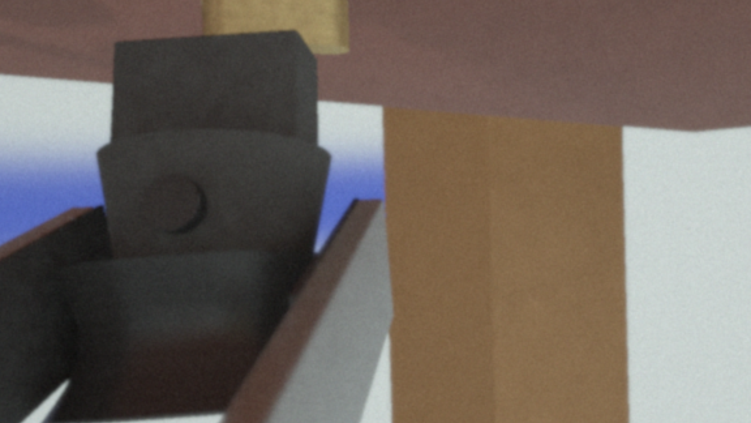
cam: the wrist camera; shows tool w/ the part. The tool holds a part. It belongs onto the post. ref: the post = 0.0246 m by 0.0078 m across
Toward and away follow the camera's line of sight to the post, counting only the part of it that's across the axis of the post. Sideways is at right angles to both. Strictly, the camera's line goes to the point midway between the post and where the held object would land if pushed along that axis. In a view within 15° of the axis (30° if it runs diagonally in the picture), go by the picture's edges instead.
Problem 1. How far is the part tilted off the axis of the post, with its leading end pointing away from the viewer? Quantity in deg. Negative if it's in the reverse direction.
13

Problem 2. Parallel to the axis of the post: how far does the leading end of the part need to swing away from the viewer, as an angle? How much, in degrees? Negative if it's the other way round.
-13

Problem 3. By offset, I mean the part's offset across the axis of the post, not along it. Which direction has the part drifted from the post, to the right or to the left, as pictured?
It has drifted to the left.

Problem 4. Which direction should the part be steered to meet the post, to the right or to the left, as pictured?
It should be steered to the right.

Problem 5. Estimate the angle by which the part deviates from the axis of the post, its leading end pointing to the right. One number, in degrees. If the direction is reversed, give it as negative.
2

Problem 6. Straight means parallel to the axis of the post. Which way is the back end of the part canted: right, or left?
It's canted left.

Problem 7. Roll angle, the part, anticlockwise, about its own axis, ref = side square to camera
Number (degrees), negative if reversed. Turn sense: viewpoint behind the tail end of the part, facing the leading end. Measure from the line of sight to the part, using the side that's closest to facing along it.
23

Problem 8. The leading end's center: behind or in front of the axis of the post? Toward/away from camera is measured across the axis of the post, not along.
in front

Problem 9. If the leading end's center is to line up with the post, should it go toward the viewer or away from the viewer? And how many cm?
away, 0.4 cm

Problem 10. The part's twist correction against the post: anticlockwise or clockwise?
The twist correction is clockwise.

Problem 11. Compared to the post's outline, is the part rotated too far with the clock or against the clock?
against
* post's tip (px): (278, 46)
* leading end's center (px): (221, 51)
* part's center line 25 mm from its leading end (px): (219, 197)
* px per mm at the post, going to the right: 6.0
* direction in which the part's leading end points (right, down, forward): [-0.07, -0.98, 0.20]
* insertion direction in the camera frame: [-0.03, -1.00, -0.02]
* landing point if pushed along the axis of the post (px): (220, 38)
